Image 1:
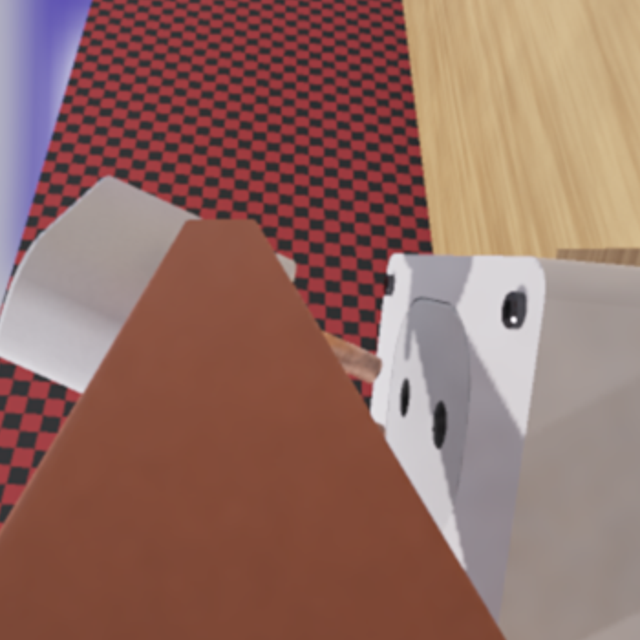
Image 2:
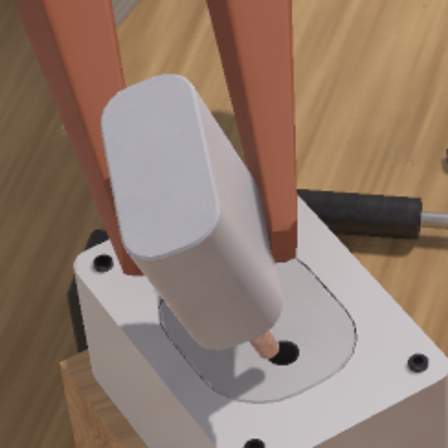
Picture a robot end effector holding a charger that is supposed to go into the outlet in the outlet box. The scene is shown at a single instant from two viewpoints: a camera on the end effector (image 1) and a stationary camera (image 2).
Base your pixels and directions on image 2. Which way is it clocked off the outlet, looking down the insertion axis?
Clockwise
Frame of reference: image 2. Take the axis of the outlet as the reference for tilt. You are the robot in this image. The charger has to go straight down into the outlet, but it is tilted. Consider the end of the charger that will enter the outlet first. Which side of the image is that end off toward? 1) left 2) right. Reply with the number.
2
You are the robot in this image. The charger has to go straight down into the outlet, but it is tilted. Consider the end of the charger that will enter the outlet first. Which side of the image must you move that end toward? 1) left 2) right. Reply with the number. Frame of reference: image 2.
1
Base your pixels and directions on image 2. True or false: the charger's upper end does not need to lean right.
false
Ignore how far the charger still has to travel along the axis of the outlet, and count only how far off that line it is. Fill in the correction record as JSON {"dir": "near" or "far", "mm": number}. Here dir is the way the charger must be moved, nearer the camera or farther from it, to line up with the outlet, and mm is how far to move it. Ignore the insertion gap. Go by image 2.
{"dir": "far", "mm": 1.8}
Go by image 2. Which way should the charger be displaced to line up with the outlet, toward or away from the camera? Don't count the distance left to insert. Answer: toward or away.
away
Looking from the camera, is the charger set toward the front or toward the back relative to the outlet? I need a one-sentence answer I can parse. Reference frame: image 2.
It is set toward the front.
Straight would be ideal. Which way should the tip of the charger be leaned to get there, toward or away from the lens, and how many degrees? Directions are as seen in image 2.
Toward the lens, 9°
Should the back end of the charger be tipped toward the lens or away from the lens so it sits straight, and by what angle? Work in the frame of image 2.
Away from the lens, 9°
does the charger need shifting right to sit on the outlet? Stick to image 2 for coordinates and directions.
no
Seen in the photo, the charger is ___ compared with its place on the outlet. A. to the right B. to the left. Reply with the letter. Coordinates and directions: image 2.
A
